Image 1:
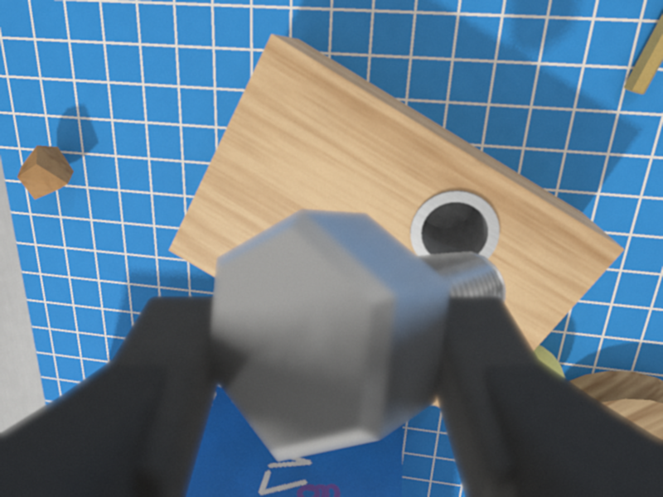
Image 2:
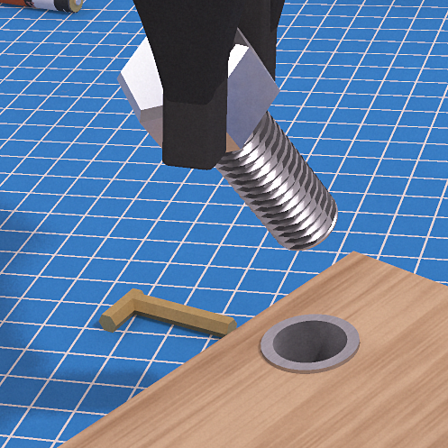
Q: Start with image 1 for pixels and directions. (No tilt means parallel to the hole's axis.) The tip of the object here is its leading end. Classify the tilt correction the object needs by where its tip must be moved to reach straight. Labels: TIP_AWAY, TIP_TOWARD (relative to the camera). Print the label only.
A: TIP_TOWARD
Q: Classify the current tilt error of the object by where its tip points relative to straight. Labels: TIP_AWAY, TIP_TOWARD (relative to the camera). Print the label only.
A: TIP_AWAY
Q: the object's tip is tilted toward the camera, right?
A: no
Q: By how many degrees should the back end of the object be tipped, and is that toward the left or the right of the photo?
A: 20°, toward the right.
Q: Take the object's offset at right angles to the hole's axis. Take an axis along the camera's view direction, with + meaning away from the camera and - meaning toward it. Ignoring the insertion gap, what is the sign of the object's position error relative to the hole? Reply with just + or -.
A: +
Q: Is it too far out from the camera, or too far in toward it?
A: Too far out from the camera, 2 mm.
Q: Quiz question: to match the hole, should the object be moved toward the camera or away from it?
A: Toward it
